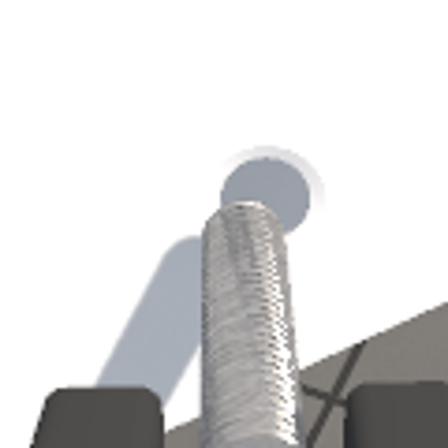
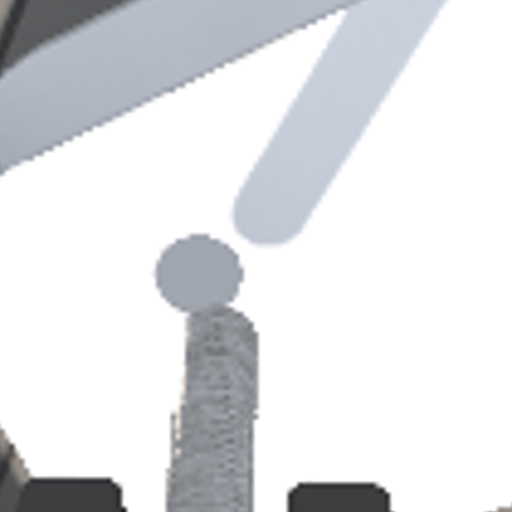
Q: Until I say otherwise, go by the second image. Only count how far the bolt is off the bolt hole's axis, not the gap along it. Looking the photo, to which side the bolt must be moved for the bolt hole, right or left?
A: Left

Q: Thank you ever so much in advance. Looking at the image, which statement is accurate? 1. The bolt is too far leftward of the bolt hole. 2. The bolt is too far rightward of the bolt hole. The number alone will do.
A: 2

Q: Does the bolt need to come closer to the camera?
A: Yes.

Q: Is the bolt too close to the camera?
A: No.
